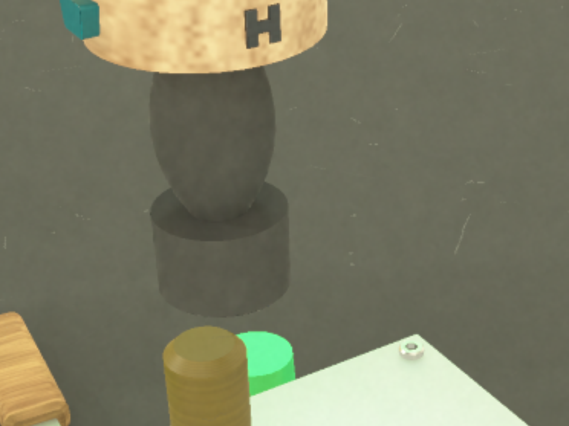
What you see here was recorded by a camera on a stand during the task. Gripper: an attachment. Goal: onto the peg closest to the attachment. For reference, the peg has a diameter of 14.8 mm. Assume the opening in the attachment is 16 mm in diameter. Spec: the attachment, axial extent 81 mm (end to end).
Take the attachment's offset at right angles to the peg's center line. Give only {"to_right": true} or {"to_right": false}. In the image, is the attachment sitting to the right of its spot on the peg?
{"to_right": true}
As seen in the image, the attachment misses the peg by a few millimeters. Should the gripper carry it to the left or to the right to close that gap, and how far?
To the left, 4.4 mm
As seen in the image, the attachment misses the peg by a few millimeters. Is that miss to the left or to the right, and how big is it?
To the right, 4.4 mm
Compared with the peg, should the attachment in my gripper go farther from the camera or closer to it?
It should go farther from the camera.
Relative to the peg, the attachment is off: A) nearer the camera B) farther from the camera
A
